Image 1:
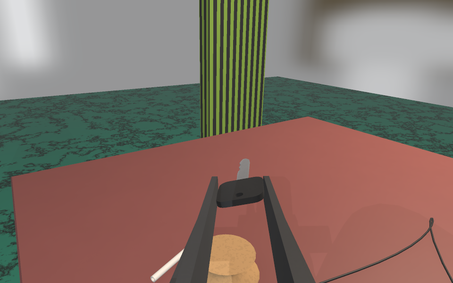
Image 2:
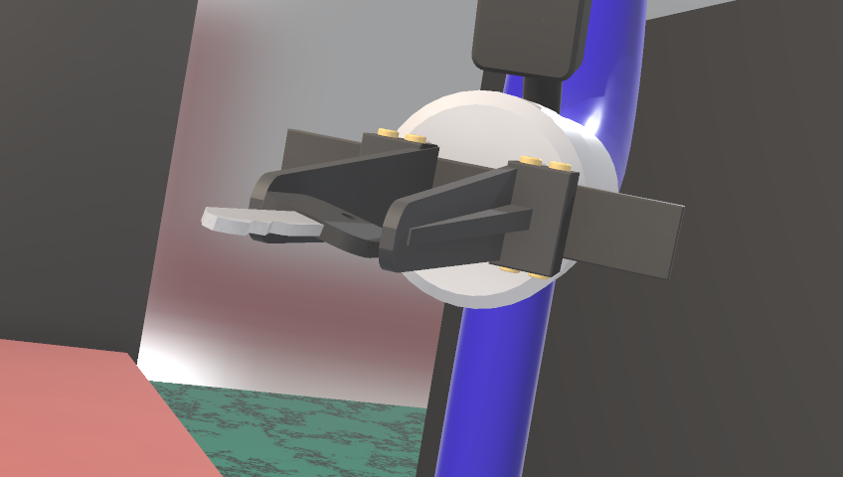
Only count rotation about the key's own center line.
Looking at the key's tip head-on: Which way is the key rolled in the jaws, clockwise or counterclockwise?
Clockwise
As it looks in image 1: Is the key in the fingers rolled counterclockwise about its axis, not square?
Yes
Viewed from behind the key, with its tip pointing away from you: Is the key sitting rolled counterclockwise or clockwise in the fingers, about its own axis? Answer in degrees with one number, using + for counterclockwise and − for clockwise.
12
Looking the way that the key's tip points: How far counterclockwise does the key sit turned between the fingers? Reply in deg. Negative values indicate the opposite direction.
12
